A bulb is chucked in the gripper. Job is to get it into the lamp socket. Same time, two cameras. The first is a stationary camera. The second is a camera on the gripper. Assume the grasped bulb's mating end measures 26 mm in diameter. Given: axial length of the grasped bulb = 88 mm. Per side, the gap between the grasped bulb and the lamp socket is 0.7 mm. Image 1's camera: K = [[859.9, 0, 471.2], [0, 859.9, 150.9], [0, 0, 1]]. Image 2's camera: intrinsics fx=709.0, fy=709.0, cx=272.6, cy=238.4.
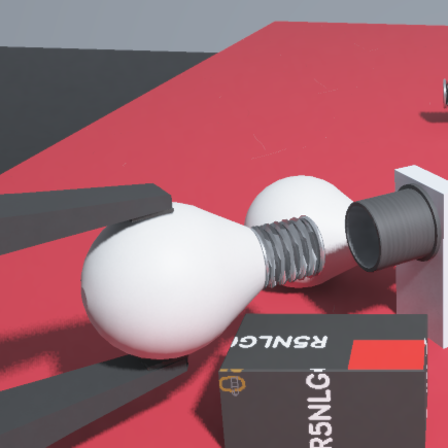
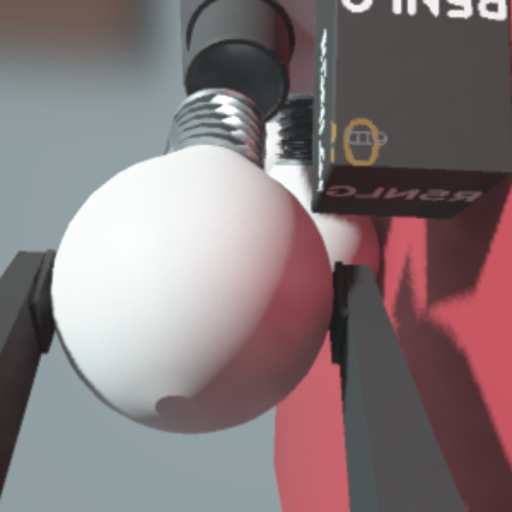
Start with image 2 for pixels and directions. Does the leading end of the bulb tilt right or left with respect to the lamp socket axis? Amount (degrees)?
Right, 1.6°

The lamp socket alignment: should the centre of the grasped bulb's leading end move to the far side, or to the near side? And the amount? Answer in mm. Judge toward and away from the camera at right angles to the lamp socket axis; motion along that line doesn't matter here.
Far side, 2 mm

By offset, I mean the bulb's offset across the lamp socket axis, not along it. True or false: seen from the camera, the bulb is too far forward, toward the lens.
True

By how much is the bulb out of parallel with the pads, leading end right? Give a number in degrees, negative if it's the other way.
1.6
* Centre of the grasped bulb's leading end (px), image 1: (311, 245)
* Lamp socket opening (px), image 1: (362, 237)
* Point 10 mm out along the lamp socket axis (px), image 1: (341, 242)
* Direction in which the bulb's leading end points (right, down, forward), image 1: [0.80, -0.15, 0.59]
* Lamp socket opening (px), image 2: (237, 86)
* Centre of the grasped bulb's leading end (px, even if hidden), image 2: (220, 127)
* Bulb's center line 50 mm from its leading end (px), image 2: (200, 259)
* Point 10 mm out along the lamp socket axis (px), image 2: (235, 104)
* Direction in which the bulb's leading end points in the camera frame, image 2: [0.03, -0.69, 0.73]
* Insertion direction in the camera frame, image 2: [0.00, -0.68, 0.73]
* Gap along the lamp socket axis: 25 mm
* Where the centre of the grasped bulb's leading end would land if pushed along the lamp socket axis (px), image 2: (225, 78)
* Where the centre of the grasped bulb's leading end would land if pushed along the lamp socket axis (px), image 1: (364, 231)

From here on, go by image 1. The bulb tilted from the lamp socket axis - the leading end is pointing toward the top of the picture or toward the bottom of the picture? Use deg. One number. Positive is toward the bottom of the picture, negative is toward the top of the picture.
1.5
